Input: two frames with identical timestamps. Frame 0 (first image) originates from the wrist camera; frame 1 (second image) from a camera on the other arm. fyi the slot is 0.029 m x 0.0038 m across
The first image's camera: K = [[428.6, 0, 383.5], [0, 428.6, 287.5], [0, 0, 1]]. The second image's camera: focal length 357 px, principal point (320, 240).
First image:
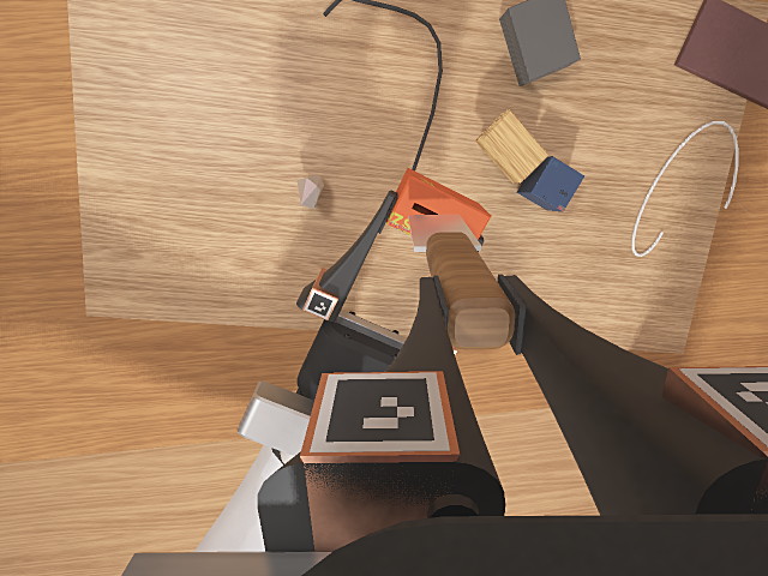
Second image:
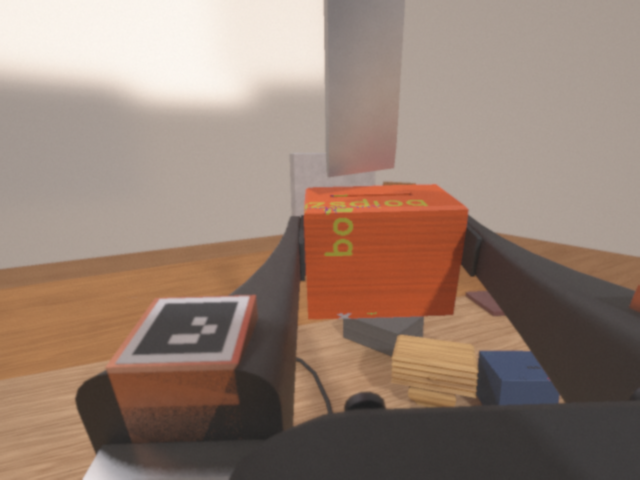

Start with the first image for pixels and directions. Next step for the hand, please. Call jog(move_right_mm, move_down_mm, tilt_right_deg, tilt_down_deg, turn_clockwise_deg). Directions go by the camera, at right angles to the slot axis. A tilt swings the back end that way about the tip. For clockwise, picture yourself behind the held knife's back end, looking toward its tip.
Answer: jog(2.4, 2.2, 0, 0, 27)
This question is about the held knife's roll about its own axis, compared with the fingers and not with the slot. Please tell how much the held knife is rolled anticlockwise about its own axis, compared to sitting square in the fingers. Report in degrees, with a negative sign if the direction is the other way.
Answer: 0
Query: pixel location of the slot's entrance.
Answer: (436, 216)
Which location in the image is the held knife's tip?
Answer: (433, 215)
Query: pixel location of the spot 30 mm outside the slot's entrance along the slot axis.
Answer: (441, 229)
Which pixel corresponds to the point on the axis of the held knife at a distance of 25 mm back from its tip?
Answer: (437, 226)
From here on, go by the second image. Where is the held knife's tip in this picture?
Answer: (362, 172)
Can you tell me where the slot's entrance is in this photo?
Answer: (370, 194)
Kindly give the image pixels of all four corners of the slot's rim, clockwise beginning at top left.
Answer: (329, 194), (410, 192), (412, 195), (330, 197)
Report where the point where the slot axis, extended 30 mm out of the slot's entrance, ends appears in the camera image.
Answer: (373, 104)
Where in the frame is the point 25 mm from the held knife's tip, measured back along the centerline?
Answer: (363, 95)
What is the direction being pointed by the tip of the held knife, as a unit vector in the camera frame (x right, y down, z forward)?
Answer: [0.02, 0.92, 0.38]
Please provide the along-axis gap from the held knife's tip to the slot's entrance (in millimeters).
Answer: 7.8
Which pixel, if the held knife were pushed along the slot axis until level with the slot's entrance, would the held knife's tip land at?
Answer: (361, 194)
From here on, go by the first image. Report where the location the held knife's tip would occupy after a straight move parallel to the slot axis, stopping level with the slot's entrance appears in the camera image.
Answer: (431, 212)
